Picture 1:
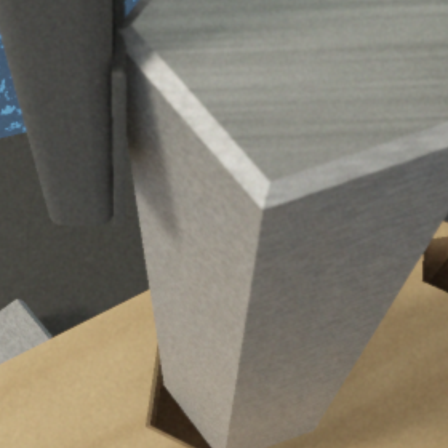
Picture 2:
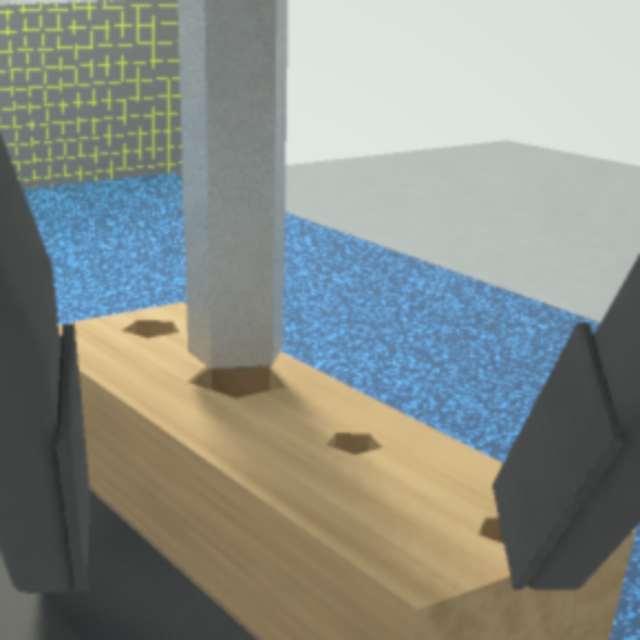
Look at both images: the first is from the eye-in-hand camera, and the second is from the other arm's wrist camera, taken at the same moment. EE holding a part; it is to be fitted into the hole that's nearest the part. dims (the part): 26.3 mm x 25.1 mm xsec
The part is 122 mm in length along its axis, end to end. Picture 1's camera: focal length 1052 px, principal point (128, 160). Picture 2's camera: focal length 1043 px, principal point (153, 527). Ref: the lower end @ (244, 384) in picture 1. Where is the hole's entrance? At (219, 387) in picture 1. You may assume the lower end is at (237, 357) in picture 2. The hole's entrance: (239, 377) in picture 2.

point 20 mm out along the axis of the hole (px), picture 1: (226, 359)
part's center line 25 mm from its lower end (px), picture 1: (251, 351)
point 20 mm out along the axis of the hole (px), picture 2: (241, 307)
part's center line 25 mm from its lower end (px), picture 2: (236, 265)
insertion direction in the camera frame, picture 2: [0.01, 0.87, 0.49]
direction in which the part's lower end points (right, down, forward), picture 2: [0.04, 0.89, 0.45]
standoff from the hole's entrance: 7.3 mm
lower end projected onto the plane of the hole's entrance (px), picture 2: (236, 383)
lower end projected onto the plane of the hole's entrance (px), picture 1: (241, 394)
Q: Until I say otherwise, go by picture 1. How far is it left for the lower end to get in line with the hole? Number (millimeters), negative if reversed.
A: 3.8
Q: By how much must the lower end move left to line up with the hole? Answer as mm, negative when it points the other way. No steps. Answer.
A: 3.8
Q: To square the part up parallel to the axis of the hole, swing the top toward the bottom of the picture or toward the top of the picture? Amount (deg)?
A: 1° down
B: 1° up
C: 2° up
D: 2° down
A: C
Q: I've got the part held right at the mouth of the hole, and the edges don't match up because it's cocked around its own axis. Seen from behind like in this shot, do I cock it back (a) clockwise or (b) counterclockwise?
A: b
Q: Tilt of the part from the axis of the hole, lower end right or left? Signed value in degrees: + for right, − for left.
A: 2
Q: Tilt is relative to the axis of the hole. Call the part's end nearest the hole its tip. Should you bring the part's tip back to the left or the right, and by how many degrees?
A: The left, 2°
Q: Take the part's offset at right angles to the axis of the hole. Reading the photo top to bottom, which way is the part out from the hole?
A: Toward the bottom
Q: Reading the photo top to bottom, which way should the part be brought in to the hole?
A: Toward the top
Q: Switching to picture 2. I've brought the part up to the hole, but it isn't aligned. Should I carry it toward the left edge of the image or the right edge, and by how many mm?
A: The right edge, 0.7 mm
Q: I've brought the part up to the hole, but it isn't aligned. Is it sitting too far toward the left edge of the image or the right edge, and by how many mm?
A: The left edge, 0.7 mm
